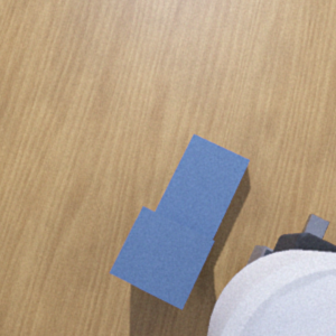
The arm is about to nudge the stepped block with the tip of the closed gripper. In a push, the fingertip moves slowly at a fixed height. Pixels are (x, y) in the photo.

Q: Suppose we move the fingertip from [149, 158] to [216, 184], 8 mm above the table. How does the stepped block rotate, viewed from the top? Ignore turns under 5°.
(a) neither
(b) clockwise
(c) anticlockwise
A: b
